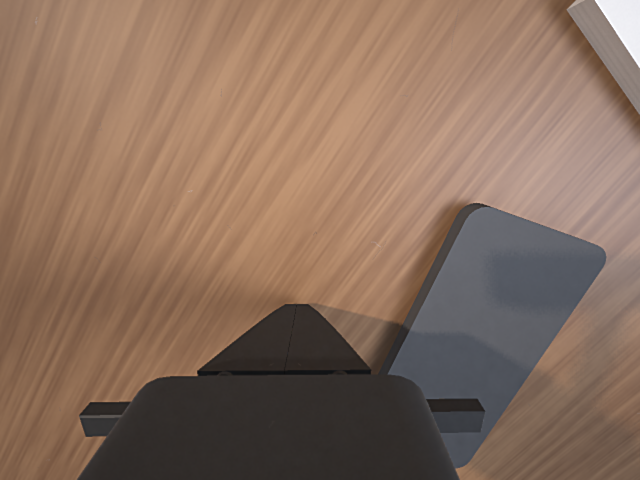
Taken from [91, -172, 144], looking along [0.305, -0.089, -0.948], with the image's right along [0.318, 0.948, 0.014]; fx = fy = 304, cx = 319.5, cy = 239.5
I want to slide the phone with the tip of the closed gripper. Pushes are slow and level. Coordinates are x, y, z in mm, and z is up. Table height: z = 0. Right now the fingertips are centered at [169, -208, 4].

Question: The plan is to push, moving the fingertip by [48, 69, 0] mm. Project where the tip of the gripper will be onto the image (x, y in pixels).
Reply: [443, 346]

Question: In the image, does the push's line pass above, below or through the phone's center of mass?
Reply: Through it

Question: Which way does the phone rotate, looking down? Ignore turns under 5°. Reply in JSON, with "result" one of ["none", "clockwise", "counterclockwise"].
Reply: {"result": "none"}
